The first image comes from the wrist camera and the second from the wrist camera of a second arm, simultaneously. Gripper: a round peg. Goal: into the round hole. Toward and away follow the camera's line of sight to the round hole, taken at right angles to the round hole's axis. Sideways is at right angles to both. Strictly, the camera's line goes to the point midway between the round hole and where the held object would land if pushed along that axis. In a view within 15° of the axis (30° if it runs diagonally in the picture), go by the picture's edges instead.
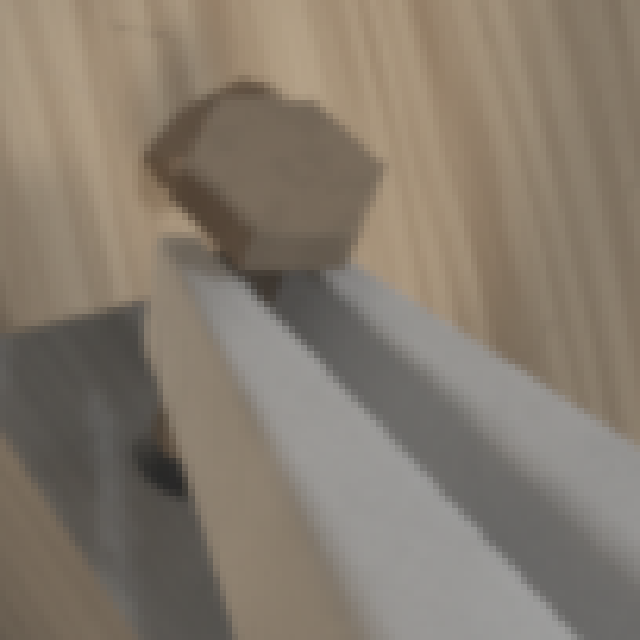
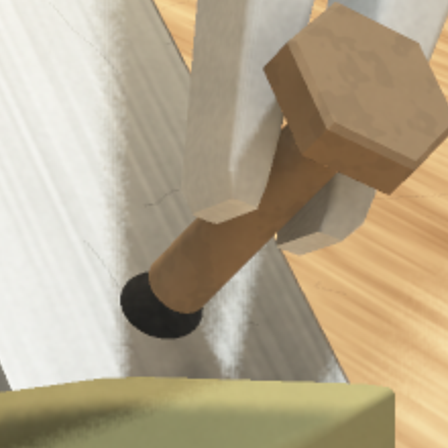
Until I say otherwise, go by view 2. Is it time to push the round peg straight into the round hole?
No. Tilt the round peg's rear end 16° to the left and 4° nearer to the camera, pivoting on its tip. Shift the round peg 0.6 mm to the left. Then guide it straight in.
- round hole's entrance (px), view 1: (169,462)
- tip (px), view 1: (184,433)
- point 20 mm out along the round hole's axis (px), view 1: (301,299)
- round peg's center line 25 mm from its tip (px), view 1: (269,210)
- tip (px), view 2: (177,285)
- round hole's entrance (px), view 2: (161,304)
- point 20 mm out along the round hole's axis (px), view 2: (223,154)
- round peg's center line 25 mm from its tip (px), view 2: (342,117)
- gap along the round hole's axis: 3.3 mm
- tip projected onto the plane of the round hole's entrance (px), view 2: (167,308)
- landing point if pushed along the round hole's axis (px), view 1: (163,458)
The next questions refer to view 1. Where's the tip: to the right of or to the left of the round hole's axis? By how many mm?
left, 0.6 mm
